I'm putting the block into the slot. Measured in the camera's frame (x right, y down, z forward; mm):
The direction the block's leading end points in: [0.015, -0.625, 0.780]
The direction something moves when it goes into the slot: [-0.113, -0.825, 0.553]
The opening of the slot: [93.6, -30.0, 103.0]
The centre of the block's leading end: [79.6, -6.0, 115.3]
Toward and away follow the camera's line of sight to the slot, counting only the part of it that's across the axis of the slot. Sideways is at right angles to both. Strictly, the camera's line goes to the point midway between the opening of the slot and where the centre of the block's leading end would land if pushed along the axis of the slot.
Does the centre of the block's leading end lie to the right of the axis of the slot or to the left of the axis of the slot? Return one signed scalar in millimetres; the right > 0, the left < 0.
-27.9
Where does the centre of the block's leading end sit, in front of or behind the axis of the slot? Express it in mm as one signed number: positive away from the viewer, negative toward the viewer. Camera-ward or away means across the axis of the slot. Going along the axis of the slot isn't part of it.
3.6
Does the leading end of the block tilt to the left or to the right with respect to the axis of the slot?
Left
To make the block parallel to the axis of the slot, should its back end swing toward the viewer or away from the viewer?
Away
